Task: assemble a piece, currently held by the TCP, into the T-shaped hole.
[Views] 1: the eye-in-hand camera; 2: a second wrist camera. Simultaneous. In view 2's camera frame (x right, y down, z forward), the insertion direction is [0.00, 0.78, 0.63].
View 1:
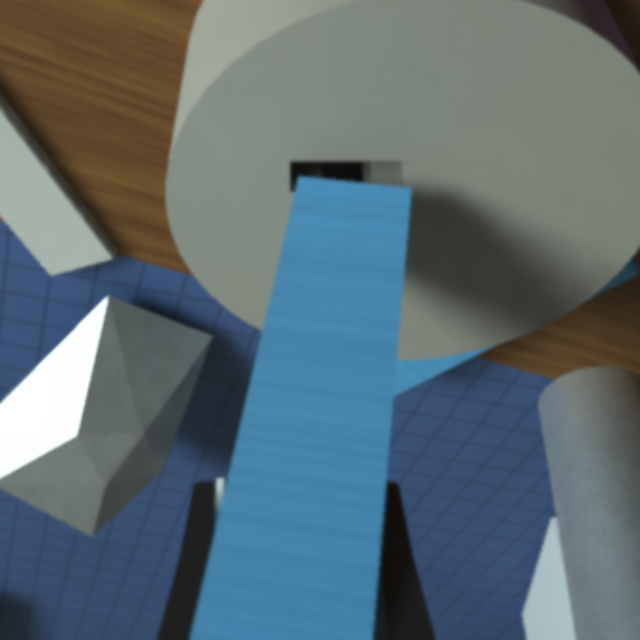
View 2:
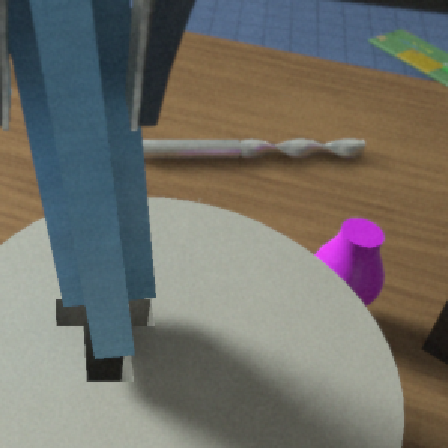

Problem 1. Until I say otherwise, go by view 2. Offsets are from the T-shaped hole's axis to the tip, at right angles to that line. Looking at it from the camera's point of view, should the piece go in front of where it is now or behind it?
front

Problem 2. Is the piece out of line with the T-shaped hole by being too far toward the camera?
No

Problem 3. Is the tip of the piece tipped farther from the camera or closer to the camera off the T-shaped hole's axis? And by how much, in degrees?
1° farther

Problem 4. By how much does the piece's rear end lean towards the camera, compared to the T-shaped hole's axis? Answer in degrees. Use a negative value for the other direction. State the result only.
1

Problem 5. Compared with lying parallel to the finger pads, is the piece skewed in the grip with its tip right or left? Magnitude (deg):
9° right

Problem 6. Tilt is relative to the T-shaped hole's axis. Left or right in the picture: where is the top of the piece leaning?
Left

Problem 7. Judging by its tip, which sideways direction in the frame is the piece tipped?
Right
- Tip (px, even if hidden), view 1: [352, 218]
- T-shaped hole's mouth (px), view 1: [346, 204]
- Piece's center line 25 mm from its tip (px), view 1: [337, 318]
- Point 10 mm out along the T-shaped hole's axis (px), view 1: [349, 240]
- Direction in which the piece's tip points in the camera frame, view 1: [0.16, -0.66, 0.73]
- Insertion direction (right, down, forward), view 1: [0.00, -0.67, 0.74]
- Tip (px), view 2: [111, 320]
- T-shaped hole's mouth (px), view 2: [106, 338]
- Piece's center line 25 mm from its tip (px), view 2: [99, 242]
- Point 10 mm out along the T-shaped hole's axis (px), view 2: [109, 309]
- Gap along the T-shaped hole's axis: 5.1 mm
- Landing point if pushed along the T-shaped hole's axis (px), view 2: [110, 334]
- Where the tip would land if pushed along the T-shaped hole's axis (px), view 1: [351, 200]

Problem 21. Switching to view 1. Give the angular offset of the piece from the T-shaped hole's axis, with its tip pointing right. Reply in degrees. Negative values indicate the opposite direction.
9

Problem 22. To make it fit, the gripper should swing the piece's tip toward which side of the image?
Left

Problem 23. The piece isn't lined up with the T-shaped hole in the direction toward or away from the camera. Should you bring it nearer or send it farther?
Farther
